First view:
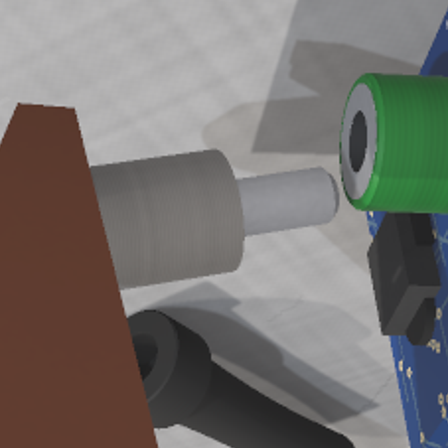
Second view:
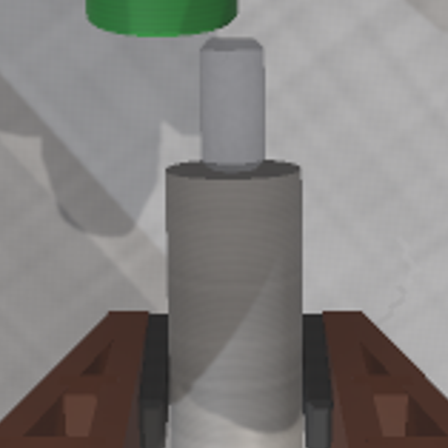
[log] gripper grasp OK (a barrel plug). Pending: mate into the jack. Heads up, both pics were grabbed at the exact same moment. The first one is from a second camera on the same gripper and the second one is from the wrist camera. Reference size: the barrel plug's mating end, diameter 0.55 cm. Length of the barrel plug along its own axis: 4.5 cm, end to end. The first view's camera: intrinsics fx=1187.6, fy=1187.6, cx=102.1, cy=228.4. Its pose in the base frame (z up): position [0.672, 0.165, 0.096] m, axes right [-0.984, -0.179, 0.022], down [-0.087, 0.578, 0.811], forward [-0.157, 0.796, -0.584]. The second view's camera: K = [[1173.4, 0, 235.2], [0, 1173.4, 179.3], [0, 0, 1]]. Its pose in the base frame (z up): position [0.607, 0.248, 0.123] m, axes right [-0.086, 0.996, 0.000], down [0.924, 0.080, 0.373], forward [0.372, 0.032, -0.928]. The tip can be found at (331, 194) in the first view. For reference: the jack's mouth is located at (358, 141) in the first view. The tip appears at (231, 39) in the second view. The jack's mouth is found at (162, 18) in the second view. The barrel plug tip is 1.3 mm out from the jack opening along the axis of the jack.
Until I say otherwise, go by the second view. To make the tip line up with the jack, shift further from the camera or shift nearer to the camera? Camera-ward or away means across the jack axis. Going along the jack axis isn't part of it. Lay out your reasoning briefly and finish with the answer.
The second view: tip at (231, 39), jack at (162, 18)
The first view: tip at (331, 194), jack at (358, 141)
Let g be the gap along the axis, d the offset away from the second view's camera, and s the offset to the right in the second view
s ≈ 5.8 mm
In the second view it looks 1.8 mm out along the axis: 0.97 g - 0.24 d + 0.01 s = 1.8
In the first view it looks 5.1 mm across the axis (down is positive): -0.78 d + 0.62 s = 5.1
Solving: g = 1.3 mm, d = -1.9 mm
=> Further
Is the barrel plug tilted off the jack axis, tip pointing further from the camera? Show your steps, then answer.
Tip at (231, 39)
30 mm back along its center line: (235, 381)
If it were straight, that would be at (232, 351)
The difference has a component of 37.5 px nearer to the camera
At about 5.74 px/mm, that's 37.5 / 5.74 = 6.5 mm
Its back end leans asin(6.5 / 30) = 13° that way, so its tip points further from the camera
=> Yes
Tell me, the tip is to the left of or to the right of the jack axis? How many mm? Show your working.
Tip at (231, 39), jack at (162, 18)
Gap along the axis ≈ 1.3 mm
Pushed straight in, it lands at (231, 23)
Its miss has a component of 69.0 px to the right
Scale that way ≈ 11.89 px/mm
Offset = 69.0 / 11.89 = 5.8 mm
=> Right, 5.8 mm
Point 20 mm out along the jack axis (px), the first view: (144, 132)
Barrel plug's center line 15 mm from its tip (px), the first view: (181, 216)
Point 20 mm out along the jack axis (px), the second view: (168, 233)
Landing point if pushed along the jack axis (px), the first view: (344, 194)
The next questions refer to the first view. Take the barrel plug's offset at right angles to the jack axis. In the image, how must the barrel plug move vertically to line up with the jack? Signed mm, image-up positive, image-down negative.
+5.0 mm
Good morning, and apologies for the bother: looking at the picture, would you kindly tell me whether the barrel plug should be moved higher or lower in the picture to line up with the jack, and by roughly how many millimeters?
Higher, by 5.0 mm
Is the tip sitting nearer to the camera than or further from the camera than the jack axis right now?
Further
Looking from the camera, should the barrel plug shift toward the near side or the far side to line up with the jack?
Near side
